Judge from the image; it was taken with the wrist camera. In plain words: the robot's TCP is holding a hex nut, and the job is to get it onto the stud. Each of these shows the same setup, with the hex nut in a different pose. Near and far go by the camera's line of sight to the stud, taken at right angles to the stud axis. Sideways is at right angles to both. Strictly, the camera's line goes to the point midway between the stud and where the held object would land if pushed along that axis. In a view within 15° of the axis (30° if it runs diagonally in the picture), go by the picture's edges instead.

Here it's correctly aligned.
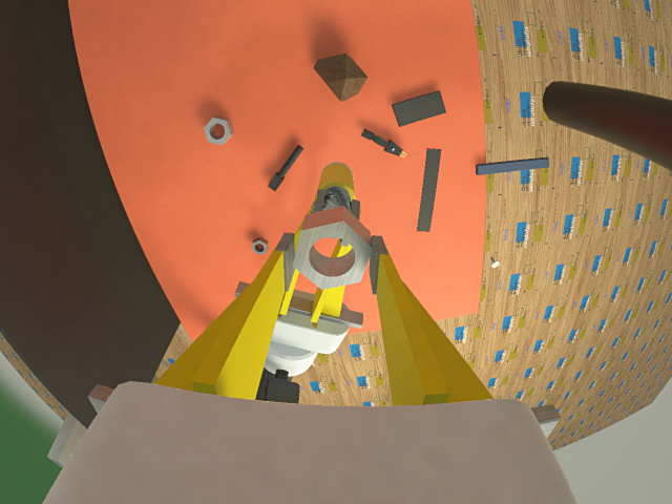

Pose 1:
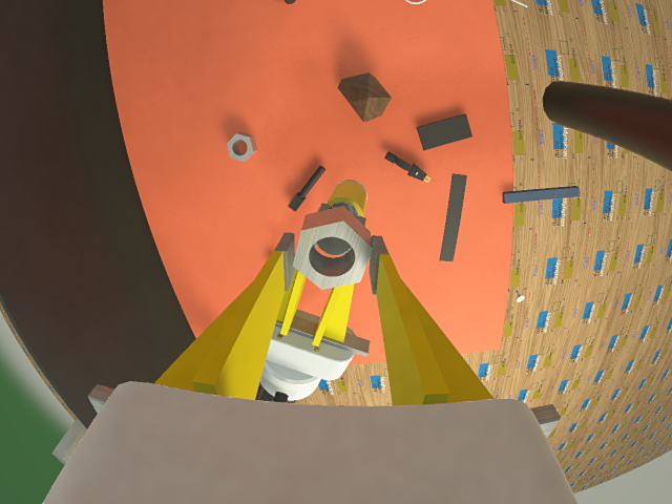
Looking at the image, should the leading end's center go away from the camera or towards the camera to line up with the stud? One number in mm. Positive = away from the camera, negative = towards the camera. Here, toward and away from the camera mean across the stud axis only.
+2

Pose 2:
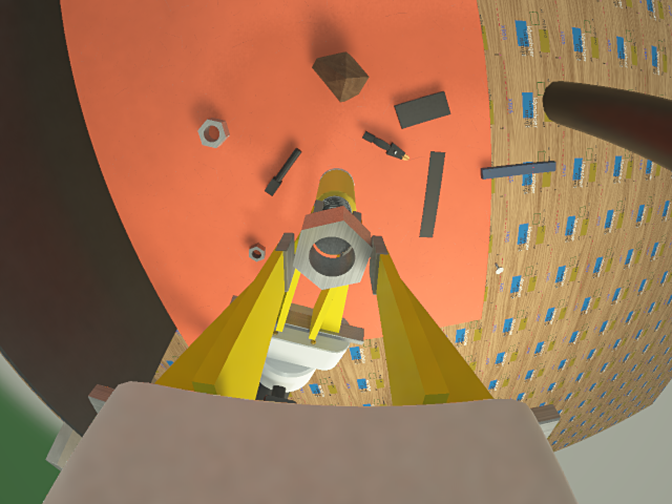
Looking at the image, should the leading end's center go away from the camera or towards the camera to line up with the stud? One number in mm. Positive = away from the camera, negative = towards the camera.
0

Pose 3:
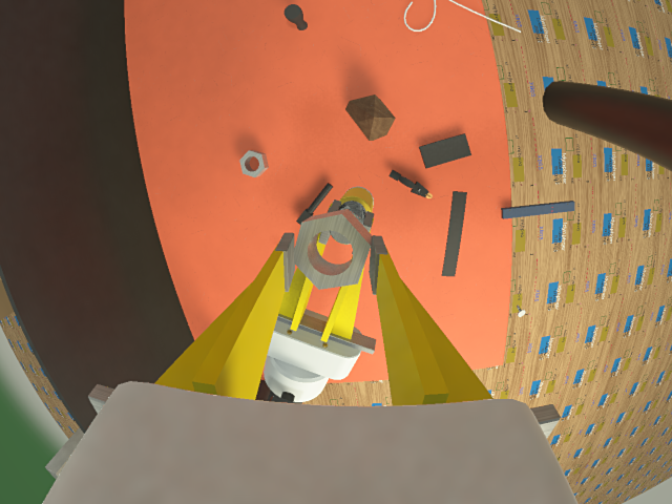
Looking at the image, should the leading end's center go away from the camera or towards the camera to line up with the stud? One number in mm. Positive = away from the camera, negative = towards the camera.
-3

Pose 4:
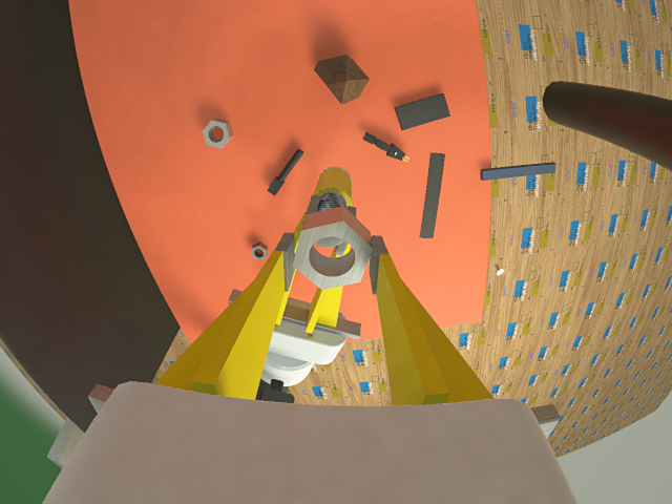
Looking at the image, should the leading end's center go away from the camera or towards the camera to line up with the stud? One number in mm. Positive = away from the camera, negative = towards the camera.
0

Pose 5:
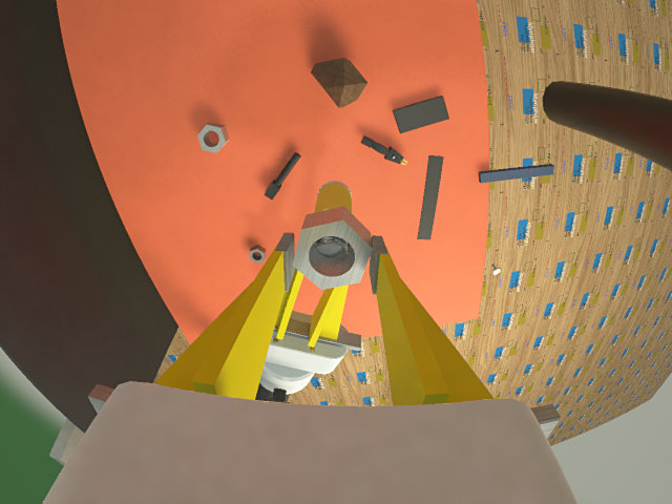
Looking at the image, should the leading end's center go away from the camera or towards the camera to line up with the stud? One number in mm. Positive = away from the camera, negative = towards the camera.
+14

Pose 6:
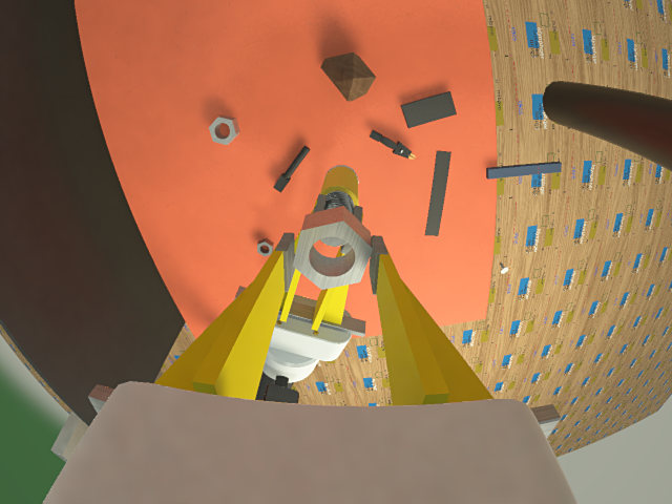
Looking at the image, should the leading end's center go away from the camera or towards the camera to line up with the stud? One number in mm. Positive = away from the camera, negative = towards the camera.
0

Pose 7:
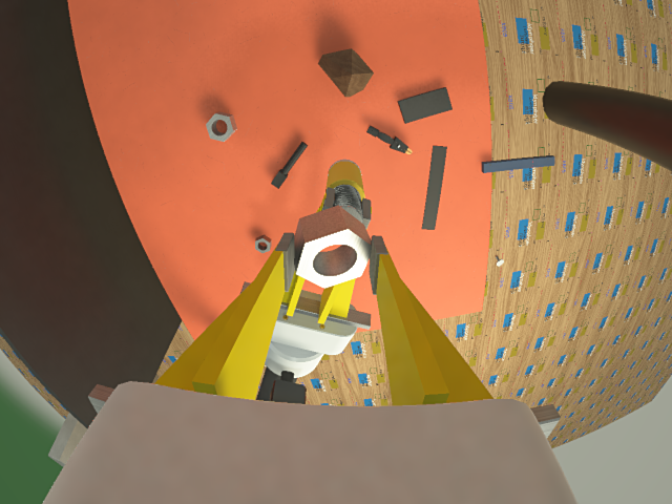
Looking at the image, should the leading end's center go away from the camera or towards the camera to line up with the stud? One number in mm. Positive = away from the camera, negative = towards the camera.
0
